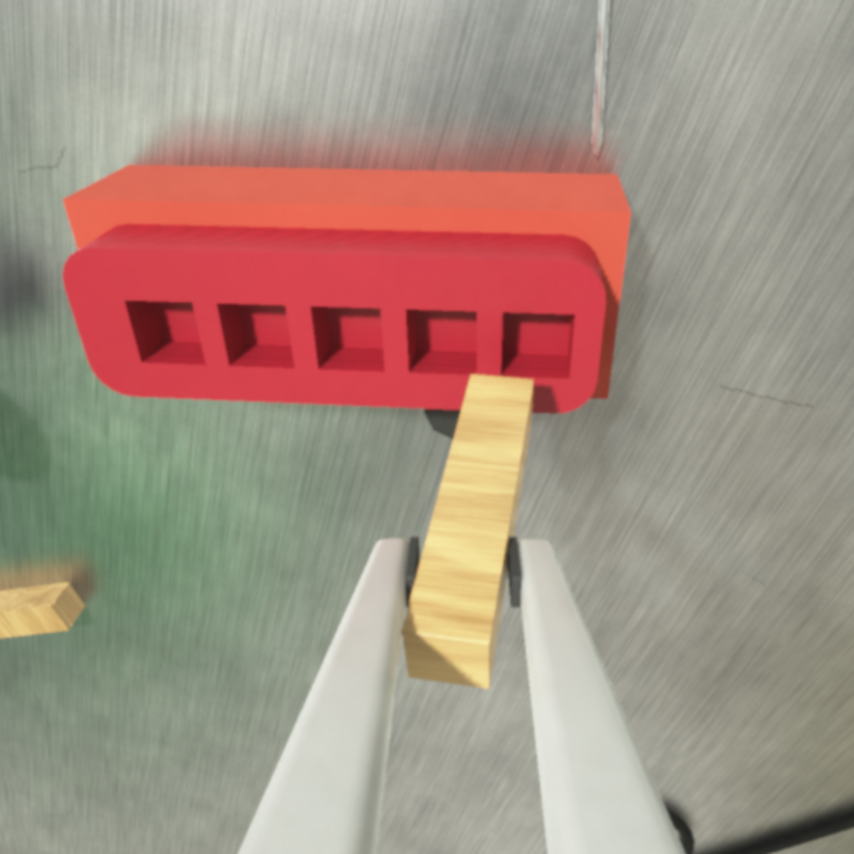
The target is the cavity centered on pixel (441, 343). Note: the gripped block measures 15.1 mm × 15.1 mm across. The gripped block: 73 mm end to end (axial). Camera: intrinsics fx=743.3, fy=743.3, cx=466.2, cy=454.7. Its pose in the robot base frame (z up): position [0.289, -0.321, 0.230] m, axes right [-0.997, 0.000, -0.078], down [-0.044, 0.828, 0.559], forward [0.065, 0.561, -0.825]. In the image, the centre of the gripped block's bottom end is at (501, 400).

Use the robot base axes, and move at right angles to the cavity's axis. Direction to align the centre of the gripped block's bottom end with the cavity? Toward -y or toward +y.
-y

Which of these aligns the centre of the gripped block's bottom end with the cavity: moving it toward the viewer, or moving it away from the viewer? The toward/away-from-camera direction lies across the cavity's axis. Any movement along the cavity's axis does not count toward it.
Toward

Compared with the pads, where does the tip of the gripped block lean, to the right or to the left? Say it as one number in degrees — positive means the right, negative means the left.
10

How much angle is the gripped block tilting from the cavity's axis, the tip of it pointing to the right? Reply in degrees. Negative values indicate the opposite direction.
4

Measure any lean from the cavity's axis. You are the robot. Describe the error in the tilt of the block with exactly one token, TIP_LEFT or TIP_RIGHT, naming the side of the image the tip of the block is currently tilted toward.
TIP_RIGHT

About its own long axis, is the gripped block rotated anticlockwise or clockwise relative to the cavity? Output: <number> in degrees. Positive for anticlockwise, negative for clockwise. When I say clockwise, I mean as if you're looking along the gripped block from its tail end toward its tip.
0

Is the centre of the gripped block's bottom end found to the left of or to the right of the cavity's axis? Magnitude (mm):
Right, 17.1 mm

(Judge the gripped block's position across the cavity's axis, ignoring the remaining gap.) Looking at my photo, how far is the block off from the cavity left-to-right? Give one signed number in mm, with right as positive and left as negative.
+17.1 mm

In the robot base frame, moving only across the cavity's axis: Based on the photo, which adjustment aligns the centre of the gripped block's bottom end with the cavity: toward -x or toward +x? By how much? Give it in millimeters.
+x, 16.1 mm

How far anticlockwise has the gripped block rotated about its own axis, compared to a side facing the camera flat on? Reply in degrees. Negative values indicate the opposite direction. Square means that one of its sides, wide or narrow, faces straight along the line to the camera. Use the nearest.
9

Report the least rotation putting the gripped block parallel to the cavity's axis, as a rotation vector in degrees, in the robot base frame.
[9, -5, 0]

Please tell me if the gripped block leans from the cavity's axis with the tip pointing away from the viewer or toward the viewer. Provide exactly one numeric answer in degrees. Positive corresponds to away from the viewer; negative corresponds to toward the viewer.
-10

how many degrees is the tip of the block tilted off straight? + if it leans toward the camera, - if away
+10°

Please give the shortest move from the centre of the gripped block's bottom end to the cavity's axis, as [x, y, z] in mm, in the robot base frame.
[16.1, -8.5, 0.0]

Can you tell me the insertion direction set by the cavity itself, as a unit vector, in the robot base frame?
[0.00, 0.00, -1.00]
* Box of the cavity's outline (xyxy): [405, 309, 477, 375]
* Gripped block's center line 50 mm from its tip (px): (468, 559)
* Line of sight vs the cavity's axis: 26°
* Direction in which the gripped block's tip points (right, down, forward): [0.17, -0.68, 0.71]
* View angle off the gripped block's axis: 40°
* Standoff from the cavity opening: 13.5 mm
